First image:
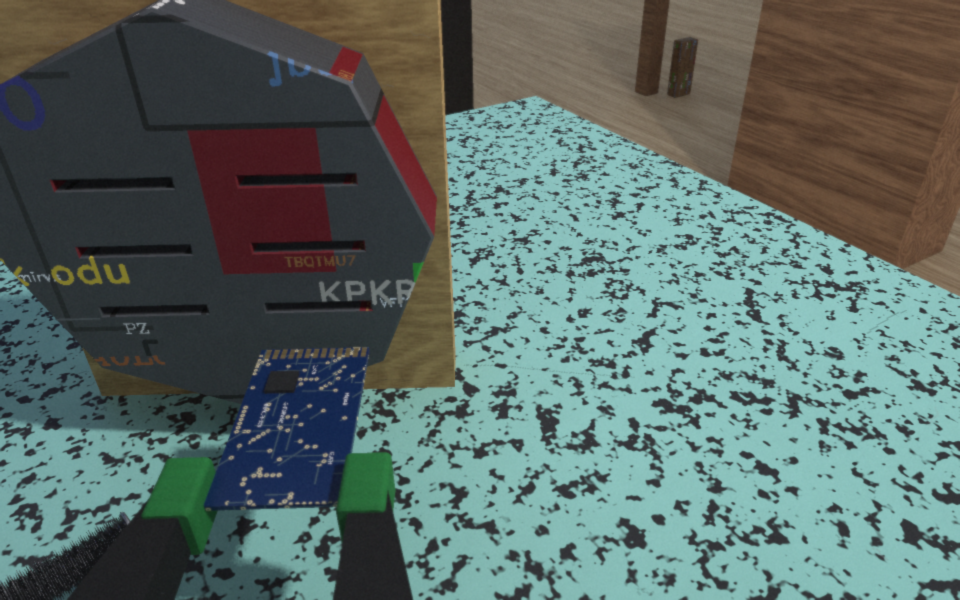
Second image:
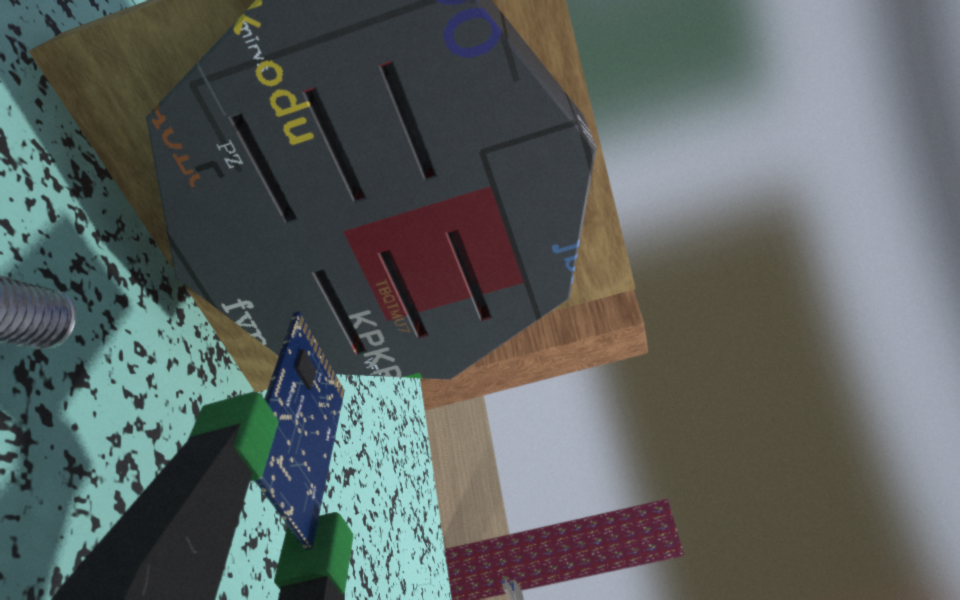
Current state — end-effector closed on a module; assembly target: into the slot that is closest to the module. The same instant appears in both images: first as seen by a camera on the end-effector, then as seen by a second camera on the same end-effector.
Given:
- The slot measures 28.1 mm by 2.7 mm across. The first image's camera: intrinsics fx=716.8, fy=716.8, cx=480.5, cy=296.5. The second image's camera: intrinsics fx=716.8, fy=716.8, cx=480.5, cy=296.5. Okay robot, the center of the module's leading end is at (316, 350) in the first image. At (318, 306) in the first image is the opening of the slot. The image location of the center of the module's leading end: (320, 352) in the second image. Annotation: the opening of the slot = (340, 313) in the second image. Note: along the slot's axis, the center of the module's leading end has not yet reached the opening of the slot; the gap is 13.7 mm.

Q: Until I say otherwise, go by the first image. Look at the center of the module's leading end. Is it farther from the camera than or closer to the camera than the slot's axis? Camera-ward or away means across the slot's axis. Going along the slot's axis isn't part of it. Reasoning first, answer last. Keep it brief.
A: The first image: tip at (316, 350), slot at (318, 306)
The second image: tip at (320, 352), slot at (340, 313)
Let g be the gap along the axis, d the offset away from the first image's camera, and s the offset to the right in the first image
s ≈ 2.5 mm
In the first image it looks 10.8 mm out along the axis: 0.59 g + 0.81 d - 0.01 s = 10.8
In the second image it looks -2.6 mm across the axis (right is positive): -0.97 d + 0.25 s = -2.6
Solving: g = 13.8 mm, d = 3.3 mm
Answer: Farther
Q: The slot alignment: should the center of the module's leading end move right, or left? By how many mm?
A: Left, 2.5 mm
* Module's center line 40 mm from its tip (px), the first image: (283, 469)
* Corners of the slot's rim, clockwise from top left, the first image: (264, 303), (370, 301), (371, 309), (266, 312)
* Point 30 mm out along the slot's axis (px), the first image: (296, 380)
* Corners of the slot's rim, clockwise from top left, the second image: (313, 273), (322, 270), (365, 351), (356, 354)
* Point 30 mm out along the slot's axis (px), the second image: (322, 387)
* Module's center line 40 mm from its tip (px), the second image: (288, 471)
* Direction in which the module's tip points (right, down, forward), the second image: [-0.02, -0.56, 0.83]
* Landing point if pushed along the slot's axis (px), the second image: (328, 321)
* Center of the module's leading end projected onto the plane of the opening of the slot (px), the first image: (324, 319)
